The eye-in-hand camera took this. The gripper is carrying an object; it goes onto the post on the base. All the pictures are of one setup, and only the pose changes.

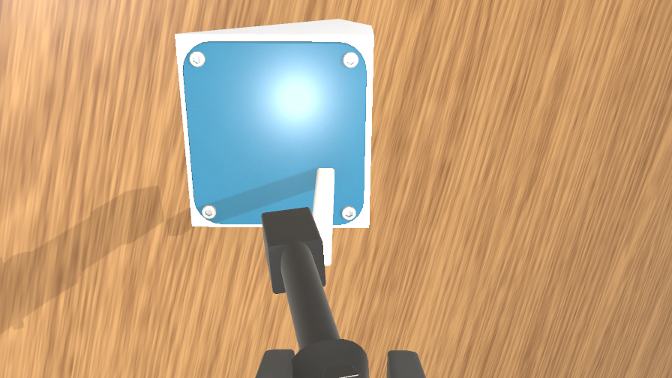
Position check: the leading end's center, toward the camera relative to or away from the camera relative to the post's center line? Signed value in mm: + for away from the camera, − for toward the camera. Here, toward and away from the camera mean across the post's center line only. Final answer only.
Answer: -7.9

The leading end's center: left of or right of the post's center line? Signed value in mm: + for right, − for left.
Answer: -9.4

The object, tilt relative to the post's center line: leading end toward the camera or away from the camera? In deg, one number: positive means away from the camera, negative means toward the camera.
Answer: 1.7

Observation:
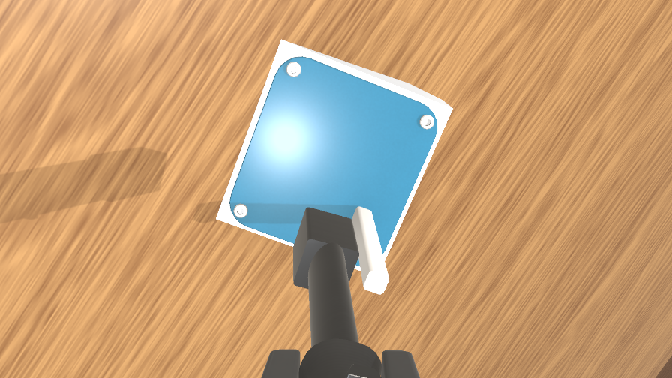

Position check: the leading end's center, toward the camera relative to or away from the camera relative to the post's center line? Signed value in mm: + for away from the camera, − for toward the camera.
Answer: -20.4

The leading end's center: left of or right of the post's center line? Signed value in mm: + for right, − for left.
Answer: -12.8

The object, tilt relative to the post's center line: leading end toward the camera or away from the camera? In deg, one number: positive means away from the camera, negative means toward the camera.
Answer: -4.9

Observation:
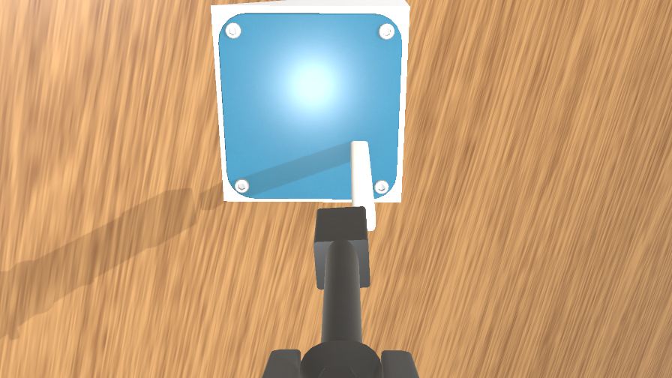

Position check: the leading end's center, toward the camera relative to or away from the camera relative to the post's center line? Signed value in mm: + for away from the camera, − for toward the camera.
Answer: -0.7

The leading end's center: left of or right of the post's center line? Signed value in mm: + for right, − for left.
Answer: -5.8

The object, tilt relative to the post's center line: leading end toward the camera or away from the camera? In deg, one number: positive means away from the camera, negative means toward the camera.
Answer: 0.0

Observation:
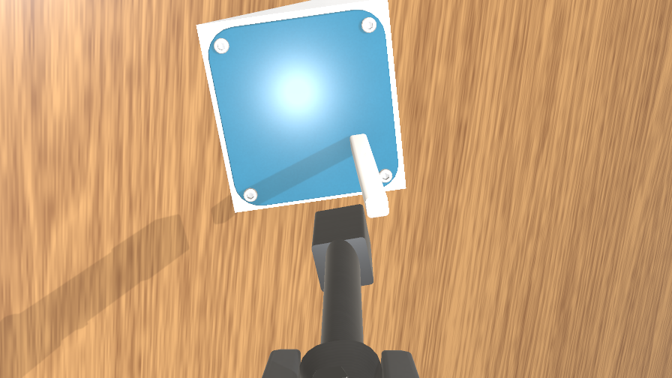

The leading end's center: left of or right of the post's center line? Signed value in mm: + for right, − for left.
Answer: -10.5

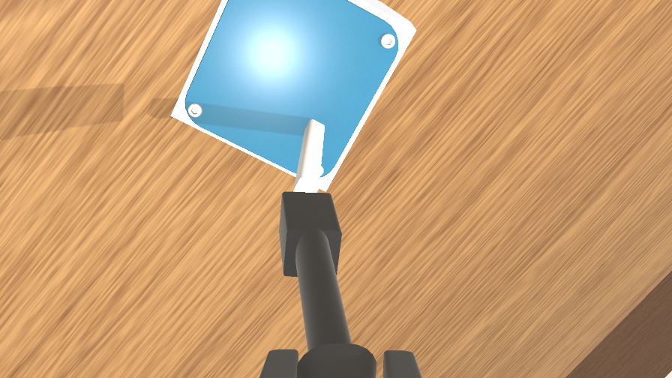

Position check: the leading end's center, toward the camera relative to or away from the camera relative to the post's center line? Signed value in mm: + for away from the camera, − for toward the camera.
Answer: -2.5

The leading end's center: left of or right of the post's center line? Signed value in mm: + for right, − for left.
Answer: 0.6

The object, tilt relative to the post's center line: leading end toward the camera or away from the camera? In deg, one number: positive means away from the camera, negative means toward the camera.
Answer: -3.5

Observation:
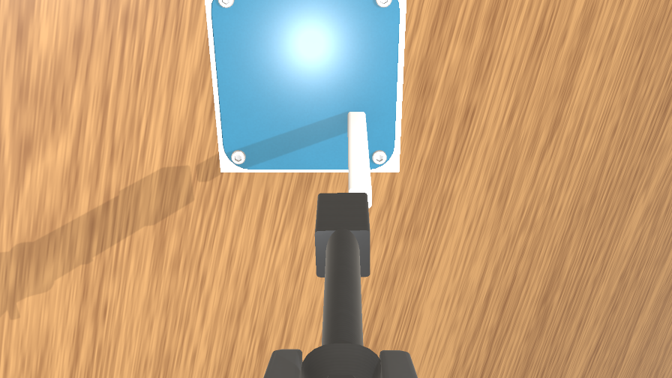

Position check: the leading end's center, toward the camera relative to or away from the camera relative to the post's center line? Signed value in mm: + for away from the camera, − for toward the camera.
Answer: 0.6

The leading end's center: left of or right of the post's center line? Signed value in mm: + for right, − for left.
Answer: -4.7

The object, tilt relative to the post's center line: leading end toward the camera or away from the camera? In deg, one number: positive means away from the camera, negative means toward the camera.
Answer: 0.0

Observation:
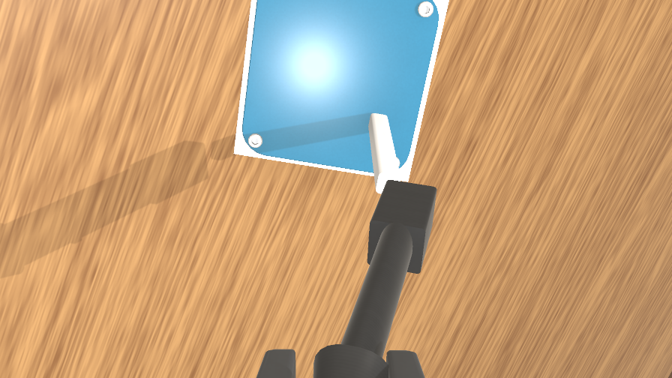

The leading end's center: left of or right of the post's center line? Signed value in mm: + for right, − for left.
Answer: 4.5

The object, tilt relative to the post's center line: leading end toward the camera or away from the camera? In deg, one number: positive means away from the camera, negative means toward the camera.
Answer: -5.1

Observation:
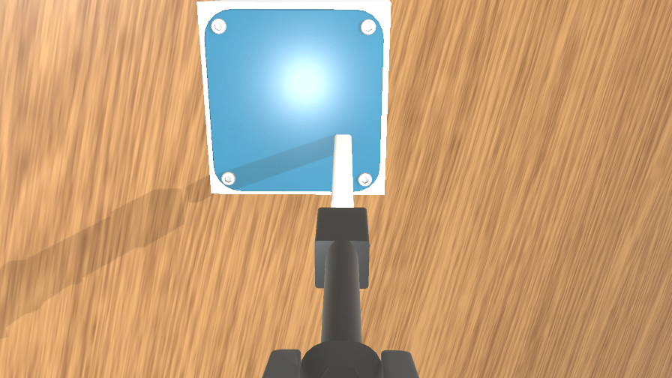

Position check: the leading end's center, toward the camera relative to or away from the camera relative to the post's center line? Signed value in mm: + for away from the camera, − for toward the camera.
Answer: 0.0

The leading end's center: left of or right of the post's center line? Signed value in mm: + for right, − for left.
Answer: 0.0

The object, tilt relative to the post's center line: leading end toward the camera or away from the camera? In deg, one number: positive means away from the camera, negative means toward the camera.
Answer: 0.0
